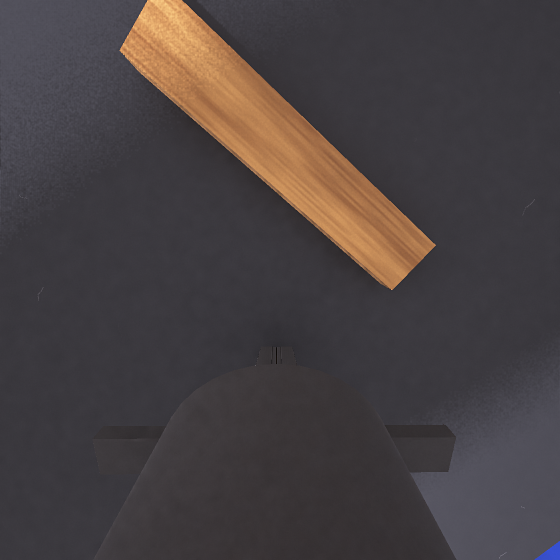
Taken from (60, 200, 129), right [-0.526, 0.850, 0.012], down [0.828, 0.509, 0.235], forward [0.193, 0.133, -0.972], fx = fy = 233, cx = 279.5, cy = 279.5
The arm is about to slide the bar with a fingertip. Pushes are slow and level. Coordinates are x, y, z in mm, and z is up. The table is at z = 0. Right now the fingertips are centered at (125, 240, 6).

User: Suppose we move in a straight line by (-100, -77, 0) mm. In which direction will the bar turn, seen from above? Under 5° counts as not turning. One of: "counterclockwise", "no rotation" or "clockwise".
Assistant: clockwise
